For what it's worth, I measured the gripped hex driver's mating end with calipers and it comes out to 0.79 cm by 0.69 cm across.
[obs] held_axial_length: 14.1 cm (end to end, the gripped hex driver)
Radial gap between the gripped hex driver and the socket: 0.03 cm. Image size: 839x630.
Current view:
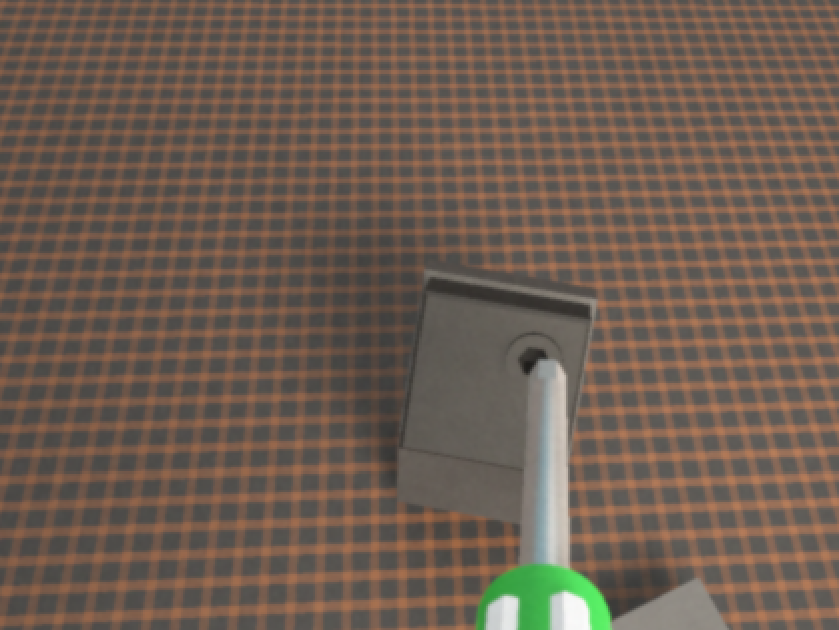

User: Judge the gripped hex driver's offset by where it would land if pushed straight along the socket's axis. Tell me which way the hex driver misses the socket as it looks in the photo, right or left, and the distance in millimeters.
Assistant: Right, 3.4 millimeters

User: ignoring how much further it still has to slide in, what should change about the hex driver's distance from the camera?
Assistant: make it farther

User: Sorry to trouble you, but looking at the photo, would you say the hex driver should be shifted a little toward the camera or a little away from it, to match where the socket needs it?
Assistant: away

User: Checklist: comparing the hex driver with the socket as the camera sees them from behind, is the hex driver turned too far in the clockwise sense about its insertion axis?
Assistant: No

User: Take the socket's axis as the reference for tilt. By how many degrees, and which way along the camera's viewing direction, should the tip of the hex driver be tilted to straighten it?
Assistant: 3° away from the camera

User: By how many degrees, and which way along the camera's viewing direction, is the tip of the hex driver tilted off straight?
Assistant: 3° toward the camera

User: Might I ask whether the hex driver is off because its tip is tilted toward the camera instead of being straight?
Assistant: Yes
